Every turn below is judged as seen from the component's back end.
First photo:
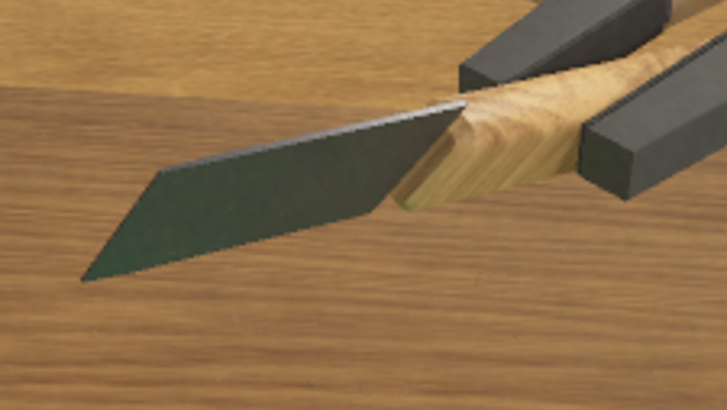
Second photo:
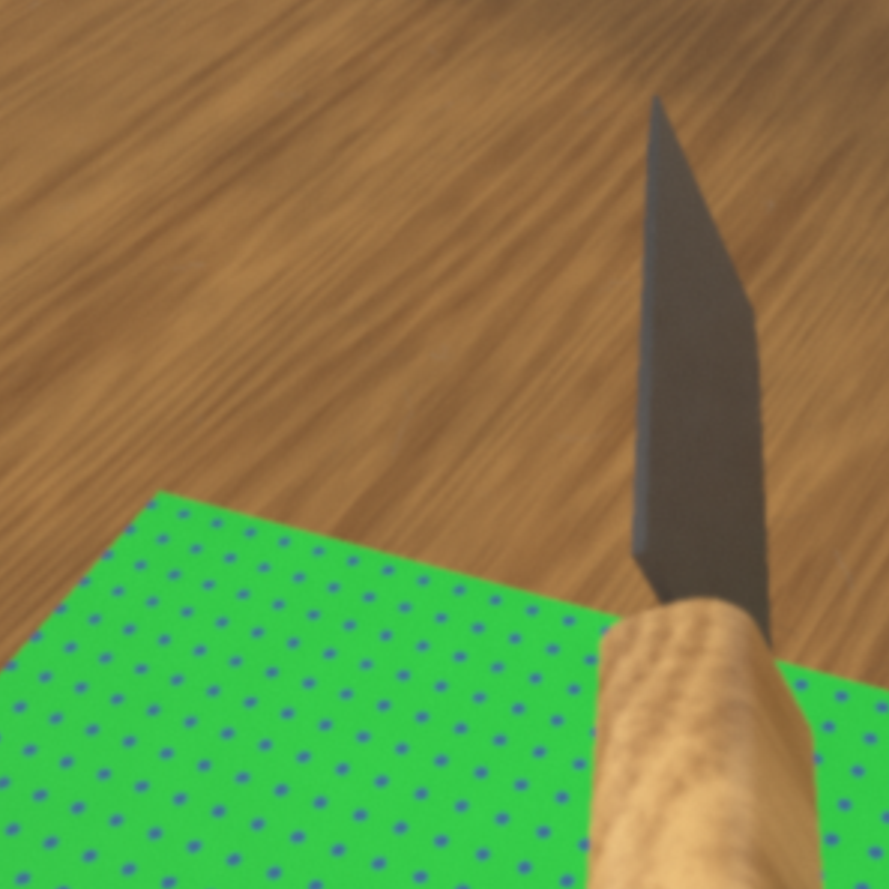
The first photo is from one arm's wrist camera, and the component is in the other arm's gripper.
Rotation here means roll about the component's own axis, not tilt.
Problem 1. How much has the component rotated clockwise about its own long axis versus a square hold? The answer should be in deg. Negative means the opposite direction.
-21
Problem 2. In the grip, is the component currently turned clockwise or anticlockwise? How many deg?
anticlockwise, 21 deg
